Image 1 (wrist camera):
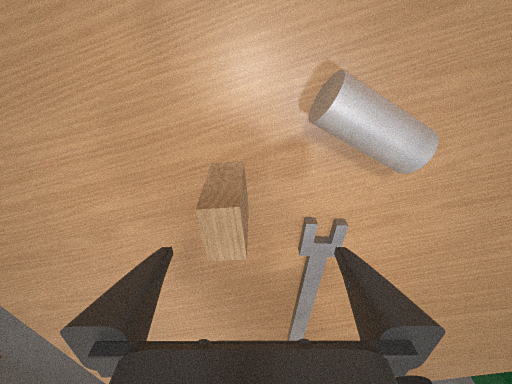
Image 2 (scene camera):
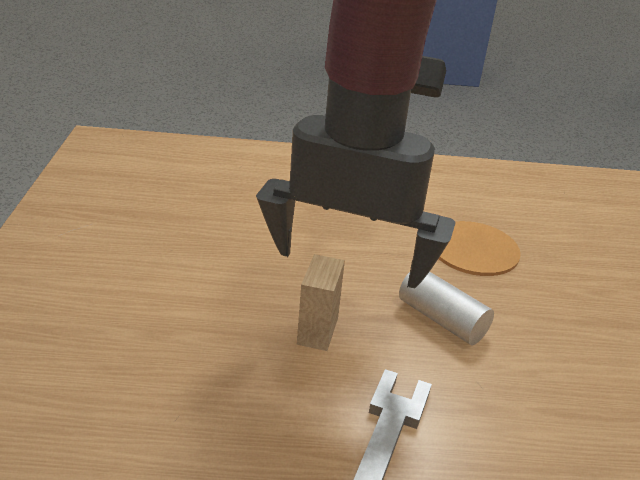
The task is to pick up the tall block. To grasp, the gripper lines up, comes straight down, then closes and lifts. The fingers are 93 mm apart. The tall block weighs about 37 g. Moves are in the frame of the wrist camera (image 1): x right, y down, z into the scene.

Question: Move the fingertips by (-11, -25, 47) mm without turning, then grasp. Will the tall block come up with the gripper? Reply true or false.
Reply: true

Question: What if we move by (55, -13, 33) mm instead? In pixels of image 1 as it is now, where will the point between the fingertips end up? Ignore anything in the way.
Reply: (332, 220)

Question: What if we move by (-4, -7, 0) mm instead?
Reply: (247, 236)

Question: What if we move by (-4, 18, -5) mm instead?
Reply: (246, 284)

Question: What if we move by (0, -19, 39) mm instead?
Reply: (254, 212)

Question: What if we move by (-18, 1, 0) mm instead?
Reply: (222, 251)
